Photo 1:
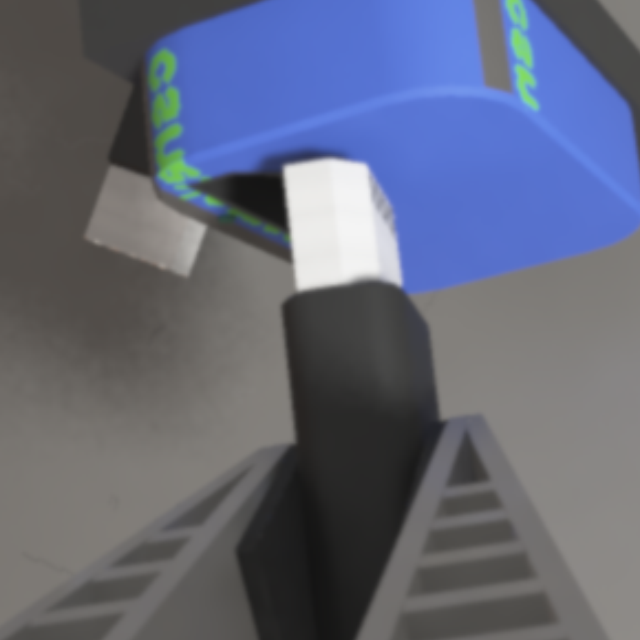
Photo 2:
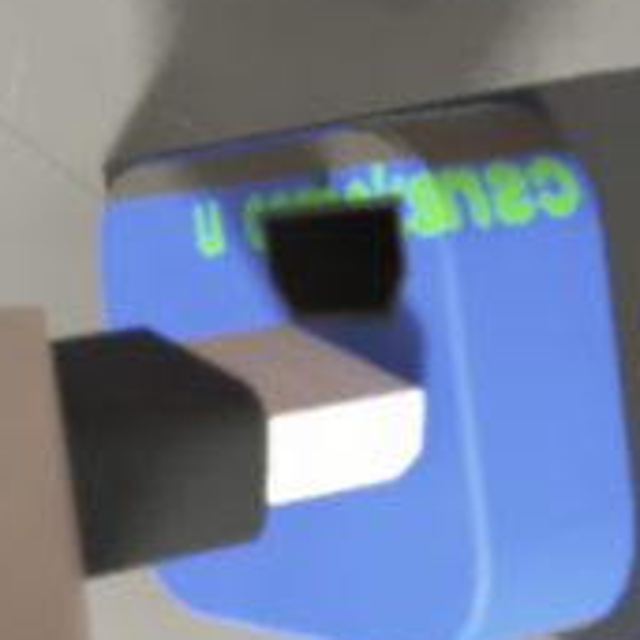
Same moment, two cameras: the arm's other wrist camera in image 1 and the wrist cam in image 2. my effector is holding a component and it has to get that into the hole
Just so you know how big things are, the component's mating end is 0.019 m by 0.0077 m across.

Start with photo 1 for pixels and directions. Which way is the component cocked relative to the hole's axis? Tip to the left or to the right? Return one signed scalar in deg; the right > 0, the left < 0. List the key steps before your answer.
Tip at (344, 191)
30 mm back along its center line: (376, 469)
If it were straight, that would be at (376, 469)
The difference has a component of 0.0 px to the right
At about 9.87 px/mm, that's 0.0 / 9.87 = 0.0 mm
Its tail end leans asin(0.0 / 30) = 0° that way
Answer: 0
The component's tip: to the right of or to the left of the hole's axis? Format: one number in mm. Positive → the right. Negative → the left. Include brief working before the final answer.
Tip at (344, 191), hole at (278, 201)
Gap along the axis ≈ 3.0 mm
Pushed straight in, it lands at (340, 165)
Its miss has a component of 65.9 px to the right
Scale that way ≈ 9.34 px/mm
Offset = 65.9 / 9.34 = 7.1 mm
Answer: 7.1
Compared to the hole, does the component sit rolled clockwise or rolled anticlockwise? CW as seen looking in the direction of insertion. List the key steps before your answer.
Across its tip, its midline runs from (308, 197) to (379, 185)
Matched to the hole, that would run from (312, 200) to (376, 182)
So it's rolled about 17° clockwise
Answer: Clockwise
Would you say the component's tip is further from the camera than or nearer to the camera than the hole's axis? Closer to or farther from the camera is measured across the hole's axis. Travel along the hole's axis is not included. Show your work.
Photo 1: tip at (344, 191), hole at (278, 201)
Photo 2: tip at (350, 401), hole at (333, 263)
Let g be the gap along the axis, d the offset away from photo 1's camera, and s the offset to the right in photo 1
s ≈ 7.1 mm
In photo 1 it looks -0.6 mm out along the axis: 0.93 g + 0.36 d - 0.01 s = -0.6
In photo 2 it looks 10.7 mm across the axis (down is positive): -0.52 d + 0.86 s = 10.7
Solving: g = 2.9 mm, d = -8.8 mm
Answer: Nearer
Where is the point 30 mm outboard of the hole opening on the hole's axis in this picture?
(307, 465)
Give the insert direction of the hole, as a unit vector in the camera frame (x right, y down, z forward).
[-0.14, -0.98, 0.16]
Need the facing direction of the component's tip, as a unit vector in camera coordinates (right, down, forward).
[-0.14, -0.98, 0.16]
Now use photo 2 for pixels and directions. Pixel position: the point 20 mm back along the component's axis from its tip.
(120, 445)
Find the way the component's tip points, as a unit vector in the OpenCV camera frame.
[0.87, -0.16, 0.46]
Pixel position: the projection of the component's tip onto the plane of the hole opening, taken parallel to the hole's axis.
(382, 395)
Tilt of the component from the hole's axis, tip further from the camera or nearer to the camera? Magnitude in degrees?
0 degrees
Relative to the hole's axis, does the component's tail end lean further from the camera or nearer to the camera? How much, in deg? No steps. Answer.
0 degrees
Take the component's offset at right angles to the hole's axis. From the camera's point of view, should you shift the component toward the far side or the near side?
The far side
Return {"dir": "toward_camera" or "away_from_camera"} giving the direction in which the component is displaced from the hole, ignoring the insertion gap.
{"dir": "toward_camera"}
